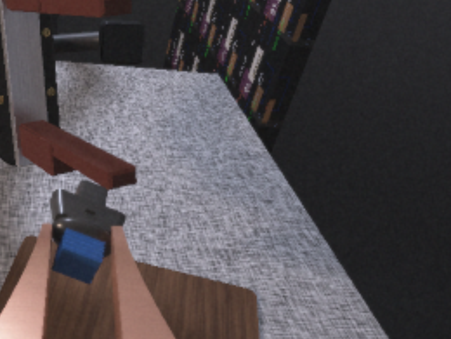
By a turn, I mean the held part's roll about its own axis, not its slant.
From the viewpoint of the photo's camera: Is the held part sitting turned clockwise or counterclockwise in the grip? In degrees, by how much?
19° clockwise

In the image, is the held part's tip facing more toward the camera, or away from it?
Away

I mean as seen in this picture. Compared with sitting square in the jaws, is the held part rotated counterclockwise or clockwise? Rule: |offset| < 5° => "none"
Clockwise

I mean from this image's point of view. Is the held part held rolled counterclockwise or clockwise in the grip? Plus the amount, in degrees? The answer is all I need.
19° clockwise

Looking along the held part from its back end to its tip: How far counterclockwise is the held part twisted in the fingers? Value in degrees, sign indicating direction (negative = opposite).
-19
